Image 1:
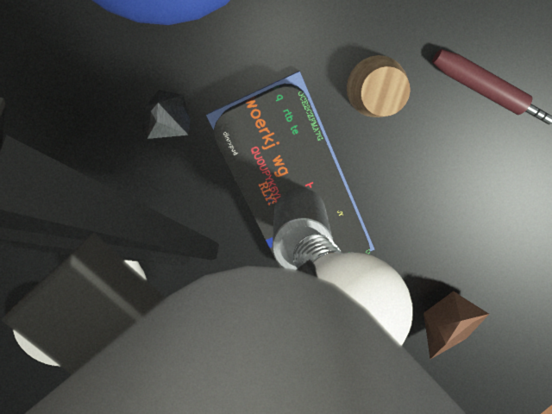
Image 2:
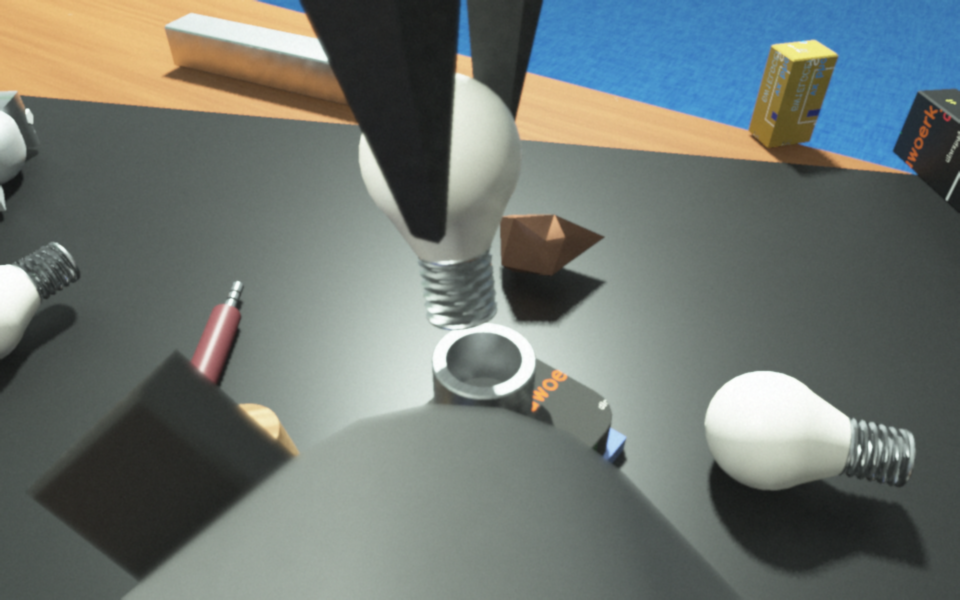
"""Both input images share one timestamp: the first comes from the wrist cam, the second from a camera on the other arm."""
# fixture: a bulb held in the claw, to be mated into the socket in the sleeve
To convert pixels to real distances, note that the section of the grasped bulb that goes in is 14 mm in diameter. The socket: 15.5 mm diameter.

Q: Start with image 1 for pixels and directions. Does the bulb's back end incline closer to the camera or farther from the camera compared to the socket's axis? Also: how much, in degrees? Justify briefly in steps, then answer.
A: Leading end at (313, 252)
20 mm back along its center line: (338, 285)
If it were straight, that would be at (317, 286)
The difference has a component of 3.0 px farther from the camera
At about 3.19 px/mm, that's 3.0 / 3.19 = 0.9 mm
Its back end leans asin(0.9 / 20) = 3° that way, so its leading end points closer to the camera
=> Farther, 3°

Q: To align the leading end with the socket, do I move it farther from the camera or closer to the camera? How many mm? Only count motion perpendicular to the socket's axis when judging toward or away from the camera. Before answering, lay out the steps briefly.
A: Image 1: leading end at (313, 252), socket at (302, 247)
Image 2: leading end at (462, 314), socket at (483, 358)
Let g be the gap along the axis, d the offset away from image 1's camera, and s the offset to the right in image 1
s ≈ 3.1 mm
In image 1 it looks 2.0 mm out along the axis: 0.44 g + 0.9 d - 0.02 s = 2.0
In image 2 it looks 8.2 mm out along the axis: 0.7 g + 0.4 d + 0.59 s = 8.2
Solving: g = 10.8 mm, d = -3.0 mm
=> Farther, 3.0 mm

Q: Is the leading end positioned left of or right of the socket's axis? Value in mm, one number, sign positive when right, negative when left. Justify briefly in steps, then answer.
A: Leading end at (313, 252), socket at (302, 247)
Gap along the axis ≈ 10.7 mm
Pushed straight in, it lands at (311, 238)
Its miss has a component of 9.2 px right
Scale that way ≈ 2.97 px/mm
Offset = 9.2 / 2.97 = 3.1 mm
=> +3.1
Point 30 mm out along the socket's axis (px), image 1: (307, 295)
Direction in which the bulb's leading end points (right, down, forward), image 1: [-0.27, -0.35, 0.90]
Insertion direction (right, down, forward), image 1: [0.01, -0.35, 0.94]
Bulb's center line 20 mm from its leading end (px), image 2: (449, 215)
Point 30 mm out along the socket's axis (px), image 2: (485, 235)
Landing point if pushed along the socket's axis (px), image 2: (463, 354)

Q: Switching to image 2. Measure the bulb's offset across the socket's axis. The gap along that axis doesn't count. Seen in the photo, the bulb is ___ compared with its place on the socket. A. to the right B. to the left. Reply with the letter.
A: B

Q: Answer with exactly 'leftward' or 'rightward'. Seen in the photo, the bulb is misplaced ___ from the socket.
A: leftward
